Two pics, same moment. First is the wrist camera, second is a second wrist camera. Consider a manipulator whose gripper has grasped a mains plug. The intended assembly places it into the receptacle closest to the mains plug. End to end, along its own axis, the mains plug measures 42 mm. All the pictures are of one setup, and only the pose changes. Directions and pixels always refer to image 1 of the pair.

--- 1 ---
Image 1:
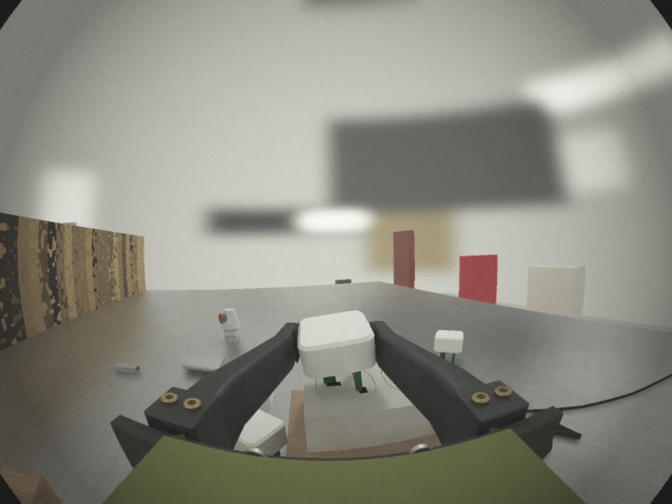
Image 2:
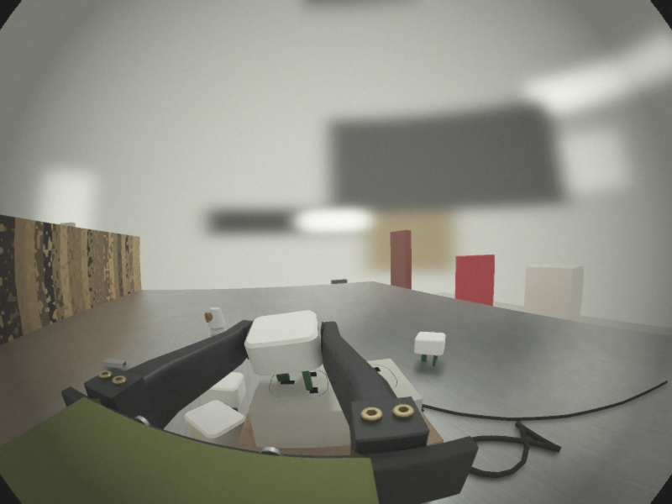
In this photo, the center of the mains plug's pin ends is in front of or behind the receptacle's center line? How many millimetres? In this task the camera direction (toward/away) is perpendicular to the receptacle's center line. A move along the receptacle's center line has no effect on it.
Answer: behind, 0.9 mm

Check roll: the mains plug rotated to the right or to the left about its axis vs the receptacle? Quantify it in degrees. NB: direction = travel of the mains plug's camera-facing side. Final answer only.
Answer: 0°
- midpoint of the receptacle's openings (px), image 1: (345, 383)
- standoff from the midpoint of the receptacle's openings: 2.3 mm

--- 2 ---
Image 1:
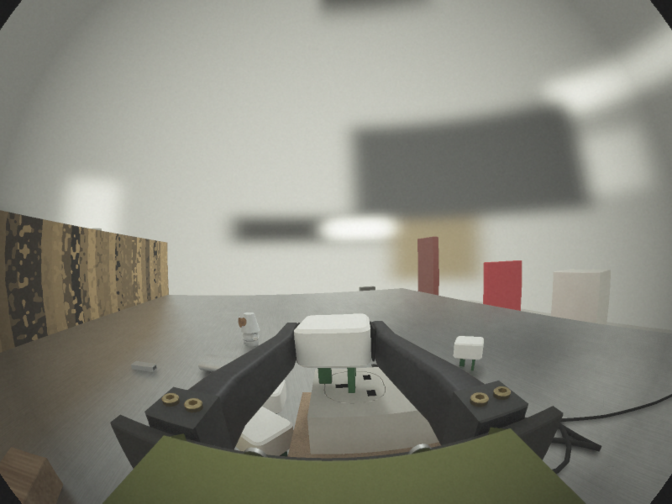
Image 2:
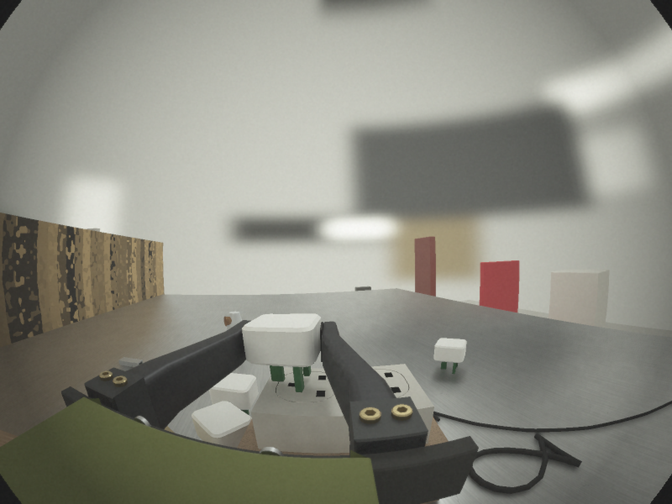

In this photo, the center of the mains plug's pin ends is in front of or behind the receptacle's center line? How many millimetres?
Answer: in front, 1.7 mm

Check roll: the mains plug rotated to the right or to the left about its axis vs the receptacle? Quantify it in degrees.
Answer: left, 6°
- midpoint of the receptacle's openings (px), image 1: (354, 385)
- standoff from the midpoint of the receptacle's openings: 3.2 mm

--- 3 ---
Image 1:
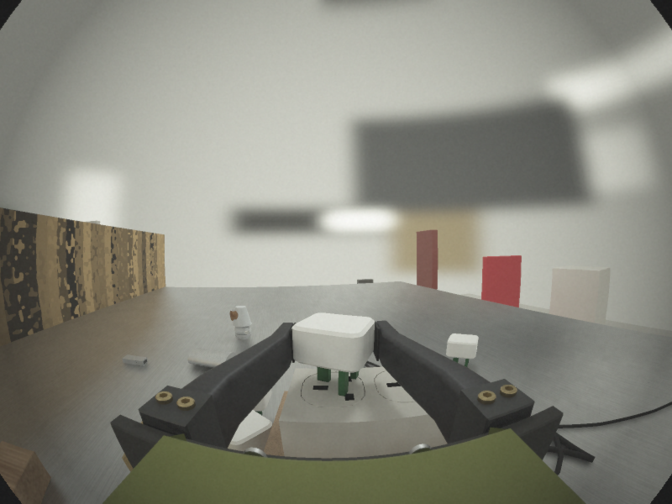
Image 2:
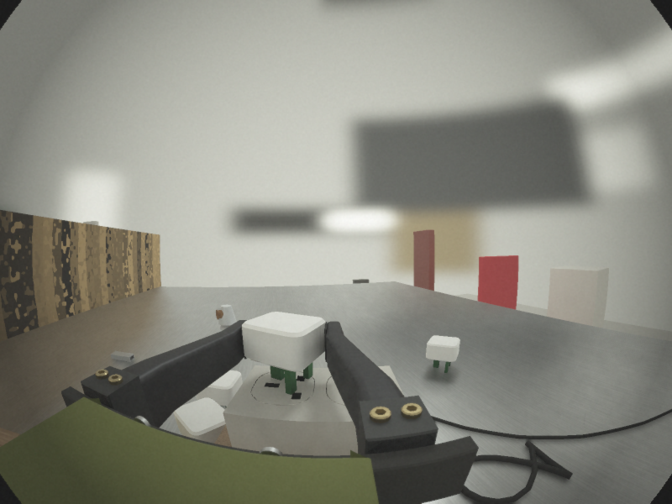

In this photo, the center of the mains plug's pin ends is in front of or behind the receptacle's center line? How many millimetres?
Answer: behind, 6.1 mm

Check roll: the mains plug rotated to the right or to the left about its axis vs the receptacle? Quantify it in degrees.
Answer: left, 22°
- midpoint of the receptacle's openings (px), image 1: (332, 387)
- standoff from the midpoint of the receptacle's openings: 0.4 mm

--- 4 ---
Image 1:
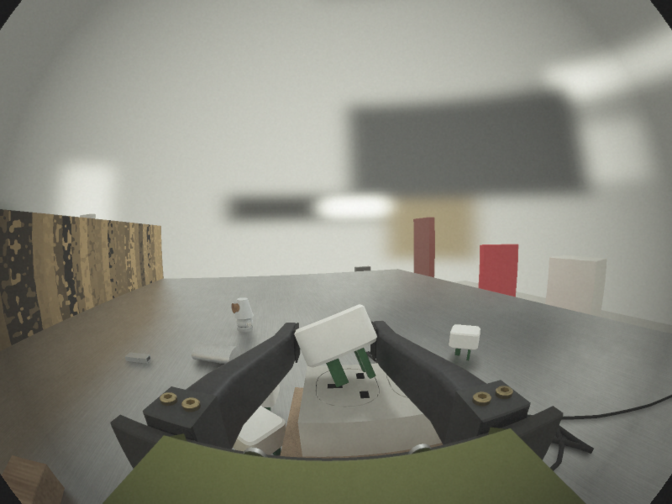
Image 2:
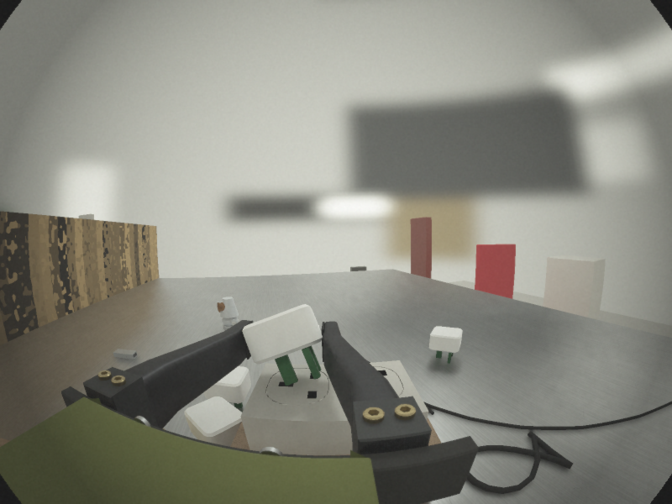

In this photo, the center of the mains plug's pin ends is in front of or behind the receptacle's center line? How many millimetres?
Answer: in front, 2.4 mm

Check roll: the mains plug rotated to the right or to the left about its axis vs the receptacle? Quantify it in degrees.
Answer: right, 5°
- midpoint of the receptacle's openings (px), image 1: (347, 385)
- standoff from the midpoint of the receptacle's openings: 5.9 mm

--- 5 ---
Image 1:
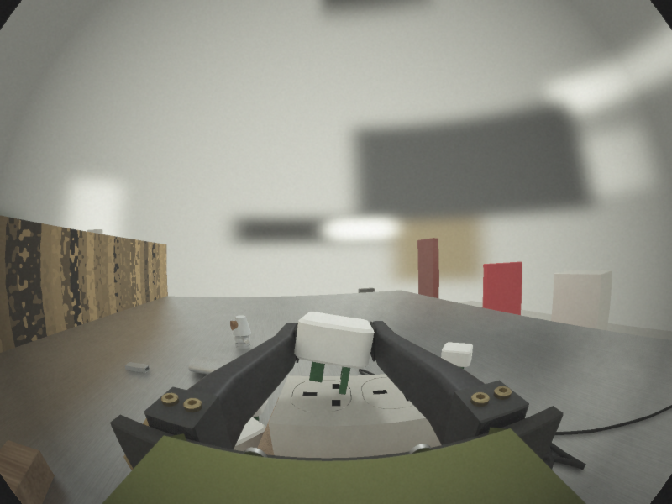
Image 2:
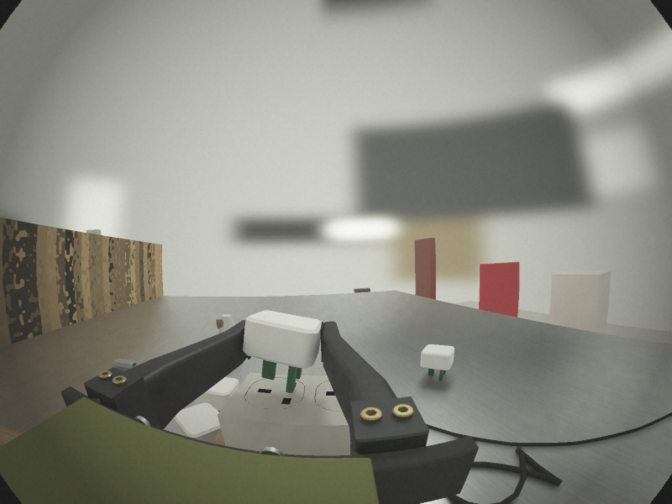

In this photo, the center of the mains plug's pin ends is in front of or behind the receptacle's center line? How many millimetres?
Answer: in front, 3.8 mm

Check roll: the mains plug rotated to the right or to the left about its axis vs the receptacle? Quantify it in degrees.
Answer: left, 3°
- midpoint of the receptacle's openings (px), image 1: (321, 394)
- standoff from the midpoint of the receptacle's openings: 10.8 mm

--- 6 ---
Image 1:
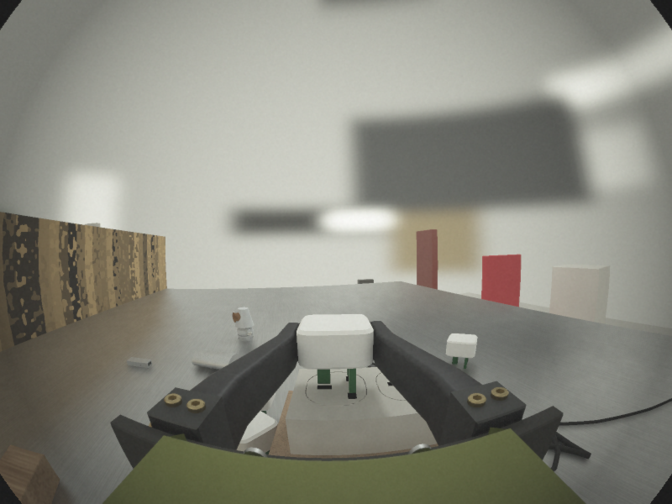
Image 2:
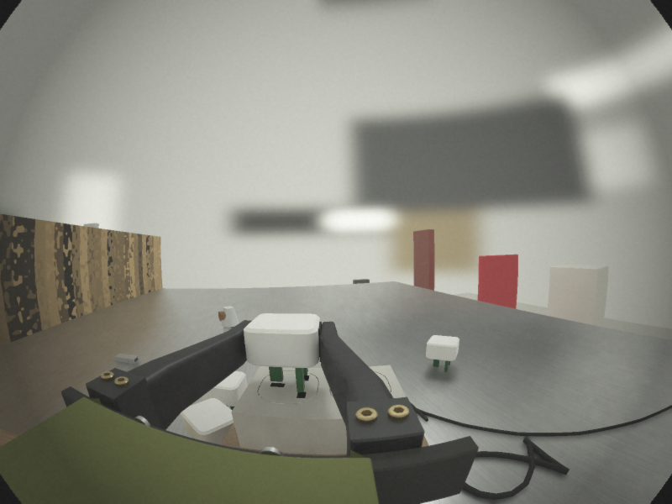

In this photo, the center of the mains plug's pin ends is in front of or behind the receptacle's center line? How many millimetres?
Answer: 0.0 mm

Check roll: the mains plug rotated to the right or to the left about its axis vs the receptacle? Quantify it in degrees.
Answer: 0°
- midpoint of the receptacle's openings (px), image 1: (336, 387)
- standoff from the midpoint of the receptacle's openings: 3.5 mm
